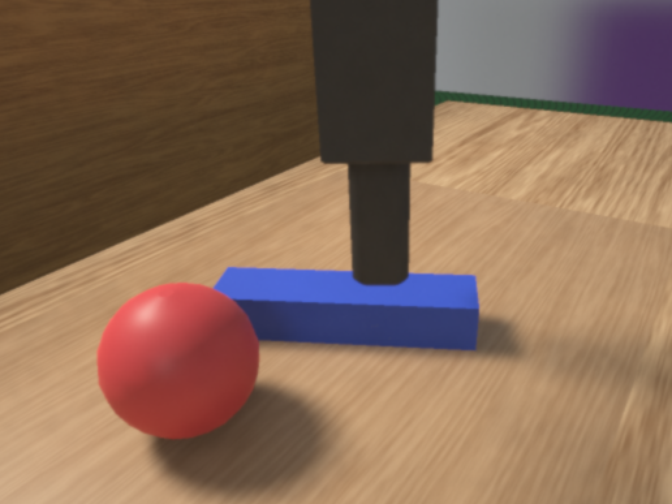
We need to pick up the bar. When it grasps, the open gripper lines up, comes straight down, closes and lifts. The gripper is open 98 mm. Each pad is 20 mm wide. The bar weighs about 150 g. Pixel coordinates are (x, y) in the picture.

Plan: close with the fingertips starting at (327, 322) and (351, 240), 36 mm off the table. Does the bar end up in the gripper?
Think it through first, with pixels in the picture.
Way in: clear.
Between the pads: nothing. They close 8 mm short of it.
Answer: No
